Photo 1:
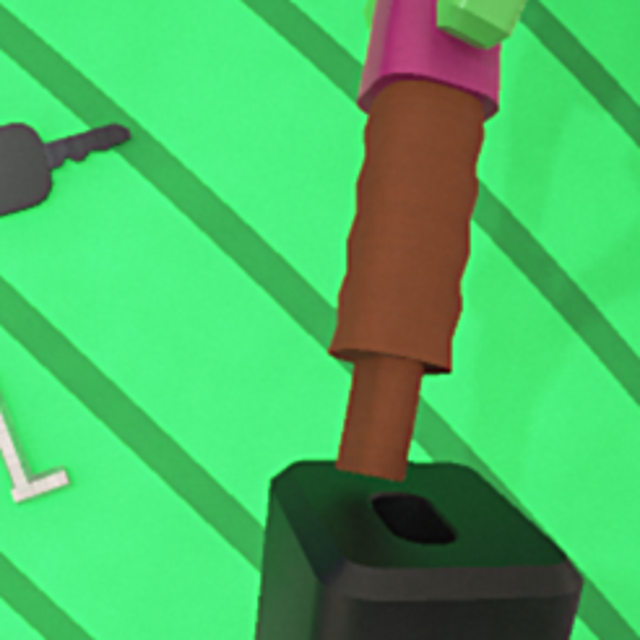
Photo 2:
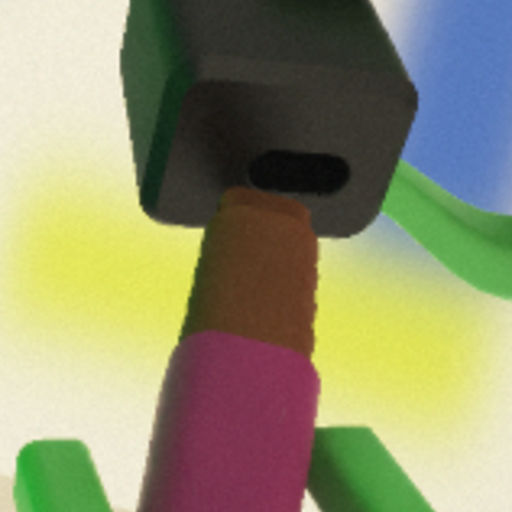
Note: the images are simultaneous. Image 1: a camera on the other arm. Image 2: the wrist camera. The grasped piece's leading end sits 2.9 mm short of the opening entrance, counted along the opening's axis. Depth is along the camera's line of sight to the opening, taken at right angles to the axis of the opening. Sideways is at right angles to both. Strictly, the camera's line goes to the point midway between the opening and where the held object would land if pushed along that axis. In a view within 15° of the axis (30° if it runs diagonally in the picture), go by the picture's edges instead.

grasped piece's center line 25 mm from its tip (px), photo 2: (251, 312)
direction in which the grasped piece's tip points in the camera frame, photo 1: [-0.19, 0.98, 0.00]
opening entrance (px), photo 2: (299, 174)
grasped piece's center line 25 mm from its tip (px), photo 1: (407, 244)

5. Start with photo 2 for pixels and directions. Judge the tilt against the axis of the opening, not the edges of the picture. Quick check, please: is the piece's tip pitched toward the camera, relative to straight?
No

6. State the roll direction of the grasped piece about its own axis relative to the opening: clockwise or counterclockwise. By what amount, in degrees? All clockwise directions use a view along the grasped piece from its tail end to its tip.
0 degrees
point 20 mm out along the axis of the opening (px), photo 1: (436, 323)
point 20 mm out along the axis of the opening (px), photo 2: (330, 280)
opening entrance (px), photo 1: (412, 516)
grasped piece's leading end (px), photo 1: (367, 474)

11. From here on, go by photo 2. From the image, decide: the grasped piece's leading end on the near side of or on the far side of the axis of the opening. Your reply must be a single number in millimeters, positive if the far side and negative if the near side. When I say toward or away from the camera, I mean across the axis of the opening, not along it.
1.5

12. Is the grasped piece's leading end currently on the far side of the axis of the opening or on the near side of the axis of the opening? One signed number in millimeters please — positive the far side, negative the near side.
1.5

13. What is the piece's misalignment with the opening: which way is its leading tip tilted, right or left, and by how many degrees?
Right, 9 degrees

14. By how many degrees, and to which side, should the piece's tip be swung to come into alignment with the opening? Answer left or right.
9 degrees, left
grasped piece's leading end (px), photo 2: (264, 209)
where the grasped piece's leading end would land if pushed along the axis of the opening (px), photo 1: (364, 501)
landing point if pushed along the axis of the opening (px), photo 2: (260, 195)

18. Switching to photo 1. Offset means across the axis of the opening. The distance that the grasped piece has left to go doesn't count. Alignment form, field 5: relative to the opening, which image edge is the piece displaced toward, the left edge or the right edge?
Left edge
